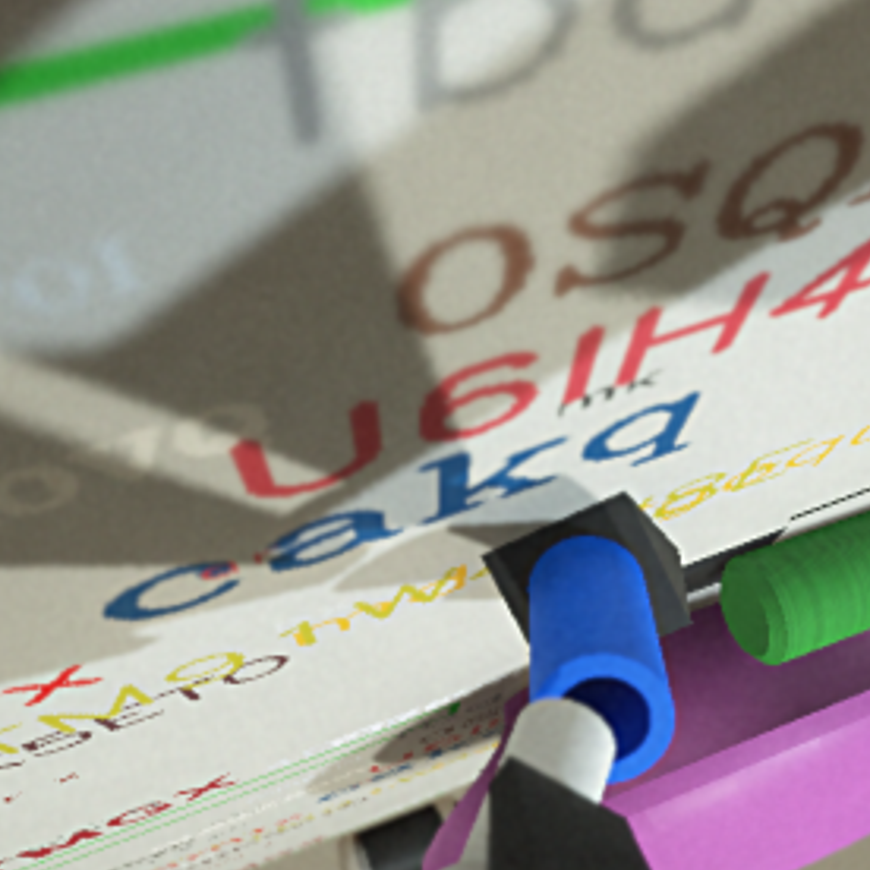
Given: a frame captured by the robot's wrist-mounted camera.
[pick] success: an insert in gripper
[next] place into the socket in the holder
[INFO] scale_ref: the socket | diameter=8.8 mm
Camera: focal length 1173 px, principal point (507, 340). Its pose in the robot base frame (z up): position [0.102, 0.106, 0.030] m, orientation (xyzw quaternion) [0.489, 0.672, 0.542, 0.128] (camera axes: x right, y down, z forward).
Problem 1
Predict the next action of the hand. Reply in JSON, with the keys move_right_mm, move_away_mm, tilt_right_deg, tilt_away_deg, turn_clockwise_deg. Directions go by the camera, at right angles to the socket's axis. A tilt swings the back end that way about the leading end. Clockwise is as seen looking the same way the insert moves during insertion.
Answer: {"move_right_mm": 3.5, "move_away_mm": 1.7, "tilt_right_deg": 17, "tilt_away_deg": -10, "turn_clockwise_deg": 0}

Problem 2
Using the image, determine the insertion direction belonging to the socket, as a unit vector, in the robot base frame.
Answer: [0.56, 0.61, -0.57]

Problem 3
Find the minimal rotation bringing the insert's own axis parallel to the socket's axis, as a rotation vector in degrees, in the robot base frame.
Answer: [-5, -10, -16]

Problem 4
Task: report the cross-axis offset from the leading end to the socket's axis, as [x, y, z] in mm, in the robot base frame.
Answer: [-0.9, 3.0, 2.3]
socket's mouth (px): (602, 720)
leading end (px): (564, 738)
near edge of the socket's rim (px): (598, 676)
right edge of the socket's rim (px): (651, 716)
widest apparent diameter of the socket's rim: 98 px
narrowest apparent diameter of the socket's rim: 87 px
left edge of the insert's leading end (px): (516, 732)
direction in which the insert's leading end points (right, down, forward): [0.29, -0.41, 0.87]
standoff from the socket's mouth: 5.1 mm
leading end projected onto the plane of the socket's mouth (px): (562, 706)
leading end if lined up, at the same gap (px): (606, 753)
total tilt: 19.7 degrees
